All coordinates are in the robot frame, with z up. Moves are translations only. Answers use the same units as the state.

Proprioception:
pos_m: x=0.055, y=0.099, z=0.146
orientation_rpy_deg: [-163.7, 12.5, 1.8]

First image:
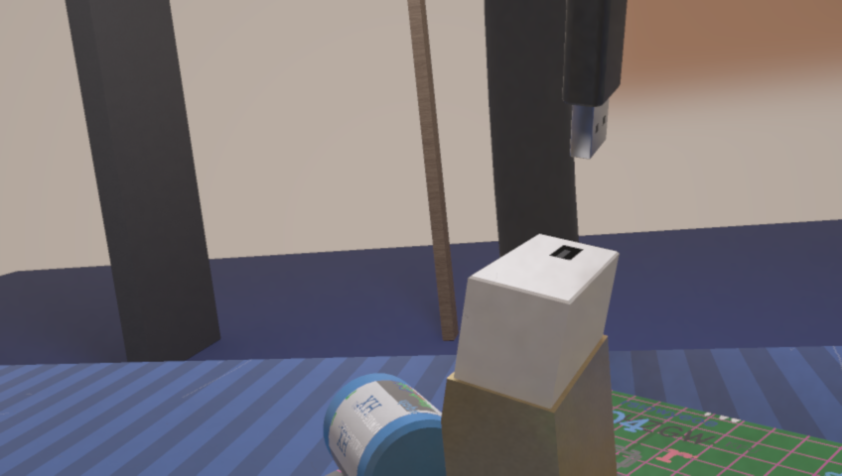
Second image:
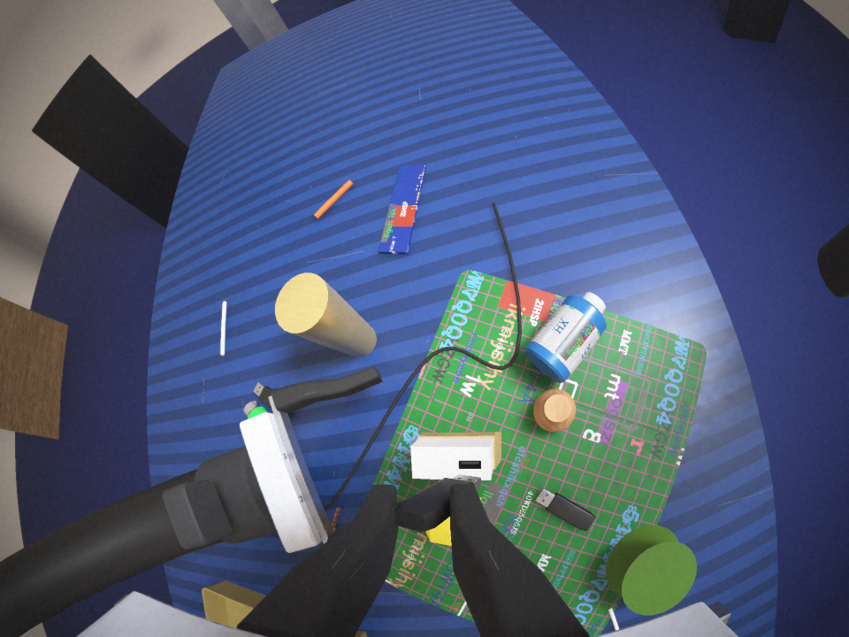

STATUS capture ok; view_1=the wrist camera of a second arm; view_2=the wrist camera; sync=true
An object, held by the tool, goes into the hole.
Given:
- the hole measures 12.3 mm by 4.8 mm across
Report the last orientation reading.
[-163.7, 12.5, 1.8]
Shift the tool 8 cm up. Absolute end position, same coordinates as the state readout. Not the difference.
x=0.055, y=0.099, z=0.226
